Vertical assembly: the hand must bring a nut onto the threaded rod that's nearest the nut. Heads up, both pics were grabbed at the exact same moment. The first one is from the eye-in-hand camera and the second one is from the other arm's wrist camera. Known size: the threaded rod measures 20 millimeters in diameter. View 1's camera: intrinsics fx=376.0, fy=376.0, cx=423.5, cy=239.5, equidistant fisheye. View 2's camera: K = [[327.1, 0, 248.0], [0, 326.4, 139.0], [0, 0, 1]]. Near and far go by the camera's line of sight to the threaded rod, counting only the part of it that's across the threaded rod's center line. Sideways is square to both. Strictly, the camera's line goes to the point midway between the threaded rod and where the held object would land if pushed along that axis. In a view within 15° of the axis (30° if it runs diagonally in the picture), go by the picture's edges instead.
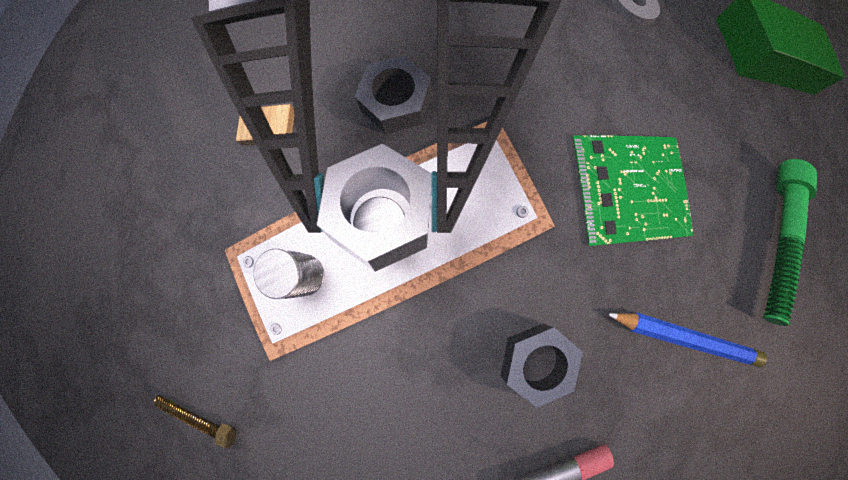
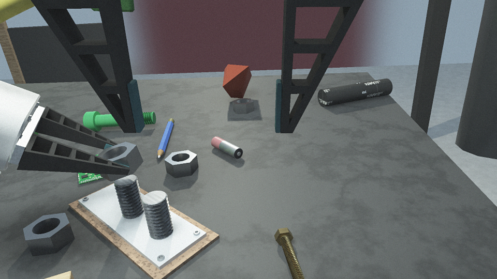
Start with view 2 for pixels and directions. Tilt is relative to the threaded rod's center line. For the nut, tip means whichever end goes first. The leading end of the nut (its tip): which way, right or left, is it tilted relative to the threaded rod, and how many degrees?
Right, 9.9°
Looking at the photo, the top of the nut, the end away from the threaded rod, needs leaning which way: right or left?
right
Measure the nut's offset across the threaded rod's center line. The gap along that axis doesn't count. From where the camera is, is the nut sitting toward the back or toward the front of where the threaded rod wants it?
back
